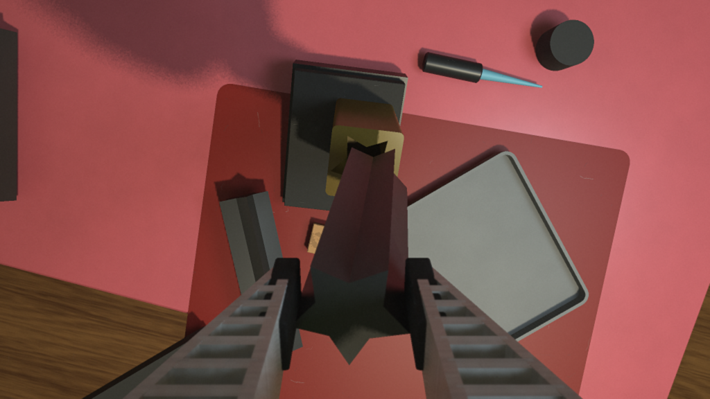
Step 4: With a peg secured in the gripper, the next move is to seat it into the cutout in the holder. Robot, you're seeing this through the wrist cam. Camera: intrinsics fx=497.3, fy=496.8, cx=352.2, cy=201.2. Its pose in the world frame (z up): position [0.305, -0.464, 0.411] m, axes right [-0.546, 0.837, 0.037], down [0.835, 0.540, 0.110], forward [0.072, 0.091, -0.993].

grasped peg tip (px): (372, 176)
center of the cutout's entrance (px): (363, 164)
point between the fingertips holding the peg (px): (352, 278)
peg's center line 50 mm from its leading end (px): (366, 215)
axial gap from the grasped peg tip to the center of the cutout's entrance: 22.4 mm
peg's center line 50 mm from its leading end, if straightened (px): (377, 216)
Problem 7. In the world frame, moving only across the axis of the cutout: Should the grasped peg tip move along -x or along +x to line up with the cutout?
+x
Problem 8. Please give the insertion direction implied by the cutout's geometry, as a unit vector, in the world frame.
[-0.25, -0.13, -0.96]
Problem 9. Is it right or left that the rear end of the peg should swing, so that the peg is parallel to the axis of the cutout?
right
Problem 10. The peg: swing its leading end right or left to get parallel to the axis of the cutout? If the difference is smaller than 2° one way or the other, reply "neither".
left
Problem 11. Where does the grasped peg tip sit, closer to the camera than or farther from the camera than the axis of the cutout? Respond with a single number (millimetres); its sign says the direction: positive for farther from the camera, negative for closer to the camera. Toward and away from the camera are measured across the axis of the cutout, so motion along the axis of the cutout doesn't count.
-0.8
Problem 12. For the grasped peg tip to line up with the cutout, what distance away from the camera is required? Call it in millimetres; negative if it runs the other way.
0.8
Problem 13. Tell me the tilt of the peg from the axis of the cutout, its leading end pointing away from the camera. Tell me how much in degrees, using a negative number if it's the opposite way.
1.0
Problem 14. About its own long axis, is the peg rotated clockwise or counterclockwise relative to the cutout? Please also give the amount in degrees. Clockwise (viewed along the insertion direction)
counterclockwise, 7.1°
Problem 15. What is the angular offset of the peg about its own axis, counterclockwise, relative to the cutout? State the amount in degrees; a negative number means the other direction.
7.1
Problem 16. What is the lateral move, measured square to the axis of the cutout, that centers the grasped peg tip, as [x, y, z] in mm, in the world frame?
[3.3, -2.8, -0.5]
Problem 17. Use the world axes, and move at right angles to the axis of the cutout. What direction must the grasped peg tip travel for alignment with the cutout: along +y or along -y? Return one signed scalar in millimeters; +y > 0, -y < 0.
-2.8
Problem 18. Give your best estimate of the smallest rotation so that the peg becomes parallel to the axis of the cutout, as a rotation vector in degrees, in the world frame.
[-5, -3, 2]
